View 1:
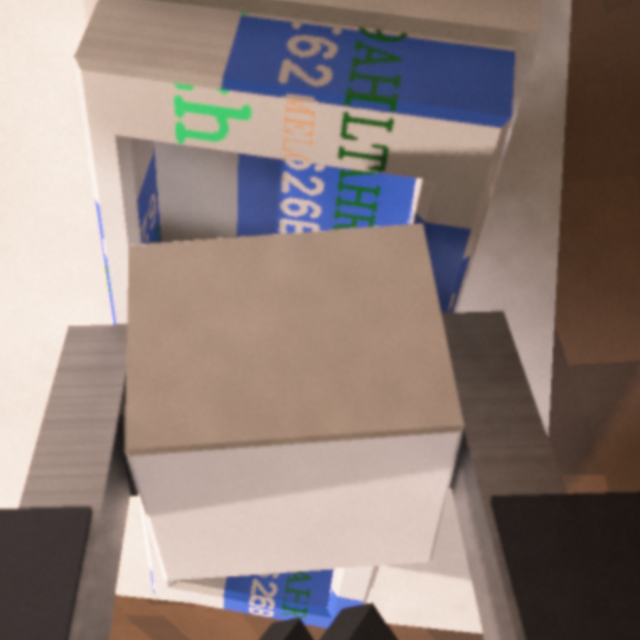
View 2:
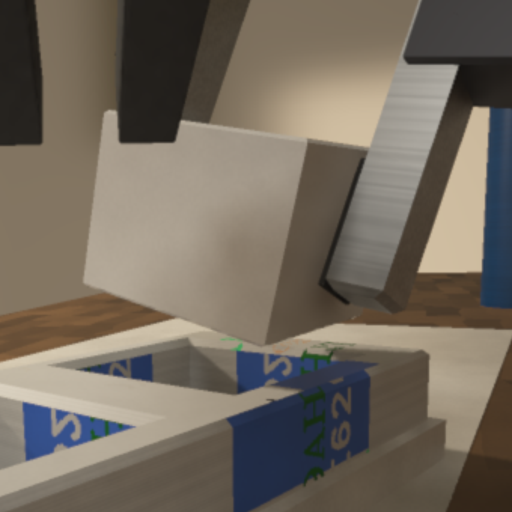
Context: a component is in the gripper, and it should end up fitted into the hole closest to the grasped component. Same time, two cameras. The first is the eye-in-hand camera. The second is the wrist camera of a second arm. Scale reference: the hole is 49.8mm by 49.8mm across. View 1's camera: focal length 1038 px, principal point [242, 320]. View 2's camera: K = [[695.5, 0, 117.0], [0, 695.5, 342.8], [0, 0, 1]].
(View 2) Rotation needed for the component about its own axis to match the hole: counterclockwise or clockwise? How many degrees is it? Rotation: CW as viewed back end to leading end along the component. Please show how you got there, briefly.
Across its leading end, its midline runs from [148, 277] to [315, 330]
Matched to the hole, that would run from [152, 277] to [311, 331]
So it's rolled about 4° counterclockwise
Final answer: clockwise, 4°
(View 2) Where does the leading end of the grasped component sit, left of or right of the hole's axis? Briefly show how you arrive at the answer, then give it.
Leading end at [225, 301], hole at [206, 359]
Gap along the axis ≈ 13.7 mm
Pushed straight in, it lands at [225, 360]
Its miss has a component of 19.2 px right
Scale that way ≈ 4.3 px/mm
Offset = 19.2 / 4.3 = 4.5 mm
Final answer: right
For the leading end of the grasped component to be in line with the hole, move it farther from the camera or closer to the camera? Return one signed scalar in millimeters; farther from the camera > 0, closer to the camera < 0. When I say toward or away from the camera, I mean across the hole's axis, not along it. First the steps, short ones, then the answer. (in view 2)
View 2: leading end at [225, 301], hole at [206, 359]
View 1: leading end at [278, 317], hole at [267, 260]
Let g be the gap along the axis, d the offset away from view 2's camera, and s the offset to the right in view 2
s ≈ 4.5 mm
In view 2 it looks 13.3 mm out along the axis: 0.98 g + 0.18 d = 13.3
In view 1 it looks 4.1 mm across the axis (right is positive): -0.68 d + 0.74 s = 4.1
Solving: g = 13.8 mm, d = -1.1 mm
Final answer: +1.1
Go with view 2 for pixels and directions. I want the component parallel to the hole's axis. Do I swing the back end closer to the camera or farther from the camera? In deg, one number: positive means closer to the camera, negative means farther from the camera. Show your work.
If it were straight, the component would be seen about 85° from end-on
It's seen about 77° from end-on
Its back end leans 85 - 77 = 8° closer to the camera, so its leading end points farther from the camera
Final answer: -8
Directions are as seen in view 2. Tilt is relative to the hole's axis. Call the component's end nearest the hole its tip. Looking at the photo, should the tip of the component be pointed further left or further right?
It should be pointed further right.
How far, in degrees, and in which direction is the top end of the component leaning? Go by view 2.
11° to the right
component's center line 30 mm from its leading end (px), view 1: [292, 469]
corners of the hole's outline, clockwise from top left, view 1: [127, 145], [421, 187], [383, 357], [145, 318]
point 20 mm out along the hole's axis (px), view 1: [247, 347]
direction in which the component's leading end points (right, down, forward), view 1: [-0.05, -0.81, 0.58]
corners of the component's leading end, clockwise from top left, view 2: [87, 285], [199, 270], [357, 317], [262, 347]
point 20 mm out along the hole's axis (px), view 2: [205, 274]
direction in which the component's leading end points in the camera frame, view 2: [-0.13, 0.94, 0.31]
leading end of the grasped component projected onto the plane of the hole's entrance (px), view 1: [290, 258]
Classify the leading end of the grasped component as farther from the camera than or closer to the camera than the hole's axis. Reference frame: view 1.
closer
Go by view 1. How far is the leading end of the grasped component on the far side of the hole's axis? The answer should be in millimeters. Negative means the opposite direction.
-2.0
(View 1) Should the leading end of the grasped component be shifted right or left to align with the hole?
left
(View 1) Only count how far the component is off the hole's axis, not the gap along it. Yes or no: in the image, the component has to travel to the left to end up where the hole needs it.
Yes
